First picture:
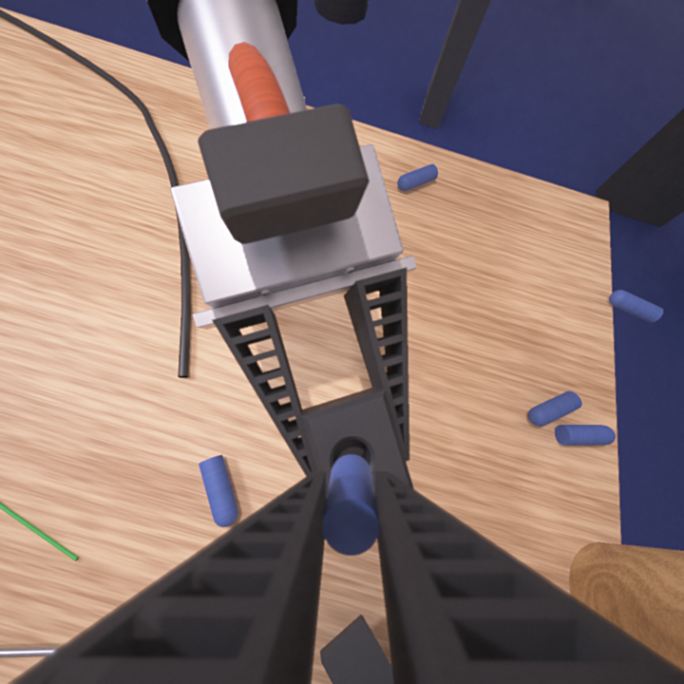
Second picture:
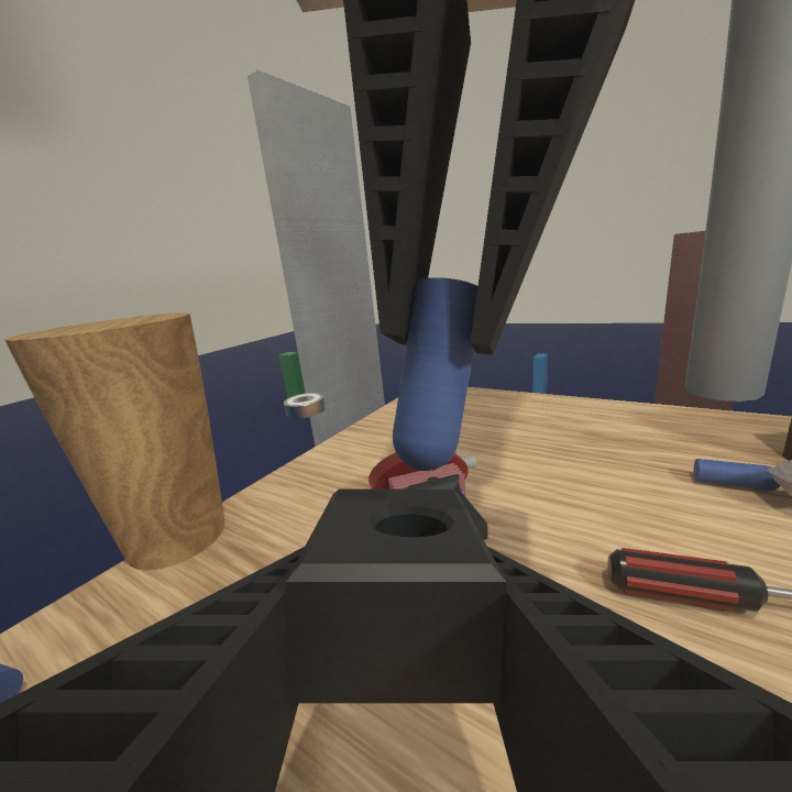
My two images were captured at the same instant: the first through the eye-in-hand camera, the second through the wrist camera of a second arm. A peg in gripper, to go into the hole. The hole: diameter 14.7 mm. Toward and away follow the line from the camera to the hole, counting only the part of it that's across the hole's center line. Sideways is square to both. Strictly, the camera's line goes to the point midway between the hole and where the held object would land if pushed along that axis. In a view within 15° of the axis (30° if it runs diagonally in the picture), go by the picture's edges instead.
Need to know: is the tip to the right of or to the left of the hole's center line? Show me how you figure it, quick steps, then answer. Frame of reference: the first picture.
Tip at x=351, y=468, hole at x=352, y=459
Gap along the axis ≈ 10.7 mm
Pushed straight in, it lands at x=347, y=459
Its miss has a component of 4.5 px to the left
Scale that way ≈ 2.66 px/mm
Offset = 4.5 / 2.66 = 1.7 mm
Answer: Left
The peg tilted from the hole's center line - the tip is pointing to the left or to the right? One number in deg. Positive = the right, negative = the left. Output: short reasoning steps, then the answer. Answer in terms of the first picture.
Tip at x=351, y=468
30 mm back along its center line: x=350, y=512
If it were straight, that would be at x=367, y=504
The difference has a component of 19.0 px to the left
At about 3.91 px/mm, that's 19.0 / 3.91 = 4.9 mm
Its rear end leans asin(4.9 / 30) = 9° that way, so its tip points to the right
Answer: 9
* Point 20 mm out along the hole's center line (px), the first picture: x=361, y=477
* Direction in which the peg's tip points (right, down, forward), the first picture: [0.03, -0.01, 1.00]
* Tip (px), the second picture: x=420, y=469
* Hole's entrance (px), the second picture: x=411, y=519
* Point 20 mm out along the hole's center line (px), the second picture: x=411, y=423
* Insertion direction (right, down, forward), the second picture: [0.00, 1.00, 0.05]
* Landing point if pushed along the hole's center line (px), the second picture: x=419, y=520
